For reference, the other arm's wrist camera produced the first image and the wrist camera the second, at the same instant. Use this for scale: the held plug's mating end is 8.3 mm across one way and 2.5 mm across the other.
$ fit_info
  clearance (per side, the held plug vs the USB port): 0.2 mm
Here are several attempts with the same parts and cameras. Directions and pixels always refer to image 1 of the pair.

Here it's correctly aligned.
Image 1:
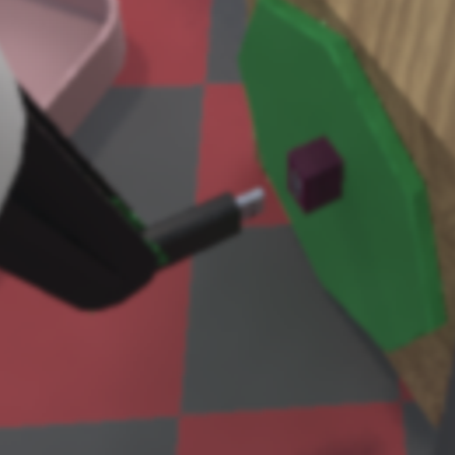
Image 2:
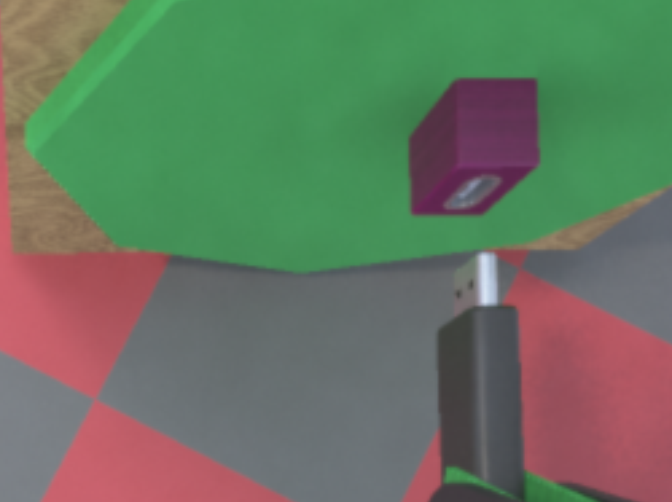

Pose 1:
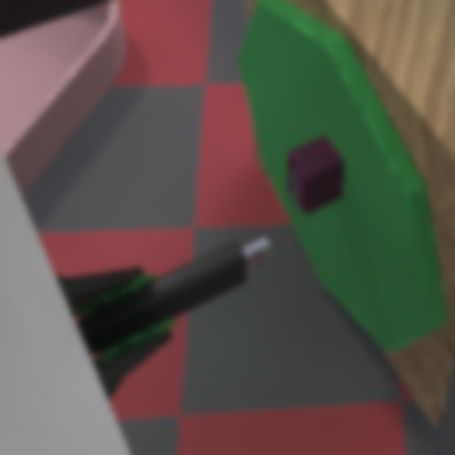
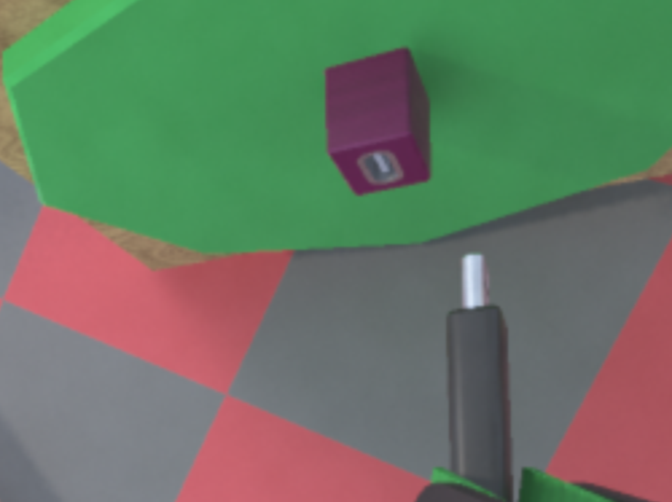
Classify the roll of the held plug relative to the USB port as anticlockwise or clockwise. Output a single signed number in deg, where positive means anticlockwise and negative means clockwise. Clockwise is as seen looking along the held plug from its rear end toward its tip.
-1

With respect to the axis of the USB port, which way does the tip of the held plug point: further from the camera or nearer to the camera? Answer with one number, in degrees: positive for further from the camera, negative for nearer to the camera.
0

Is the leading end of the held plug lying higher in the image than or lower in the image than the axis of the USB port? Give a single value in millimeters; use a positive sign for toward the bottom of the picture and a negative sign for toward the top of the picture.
+11.0

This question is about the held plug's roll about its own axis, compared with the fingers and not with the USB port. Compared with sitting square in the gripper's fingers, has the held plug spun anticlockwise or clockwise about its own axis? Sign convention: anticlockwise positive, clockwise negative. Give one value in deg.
+29

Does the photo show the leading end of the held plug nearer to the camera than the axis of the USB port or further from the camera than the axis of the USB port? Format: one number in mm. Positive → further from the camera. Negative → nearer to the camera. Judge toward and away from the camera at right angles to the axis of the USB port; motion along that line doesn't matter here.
-1.2

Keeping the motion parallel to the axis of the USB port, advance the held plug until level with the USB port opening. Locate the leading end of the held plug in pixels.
(315, 225)
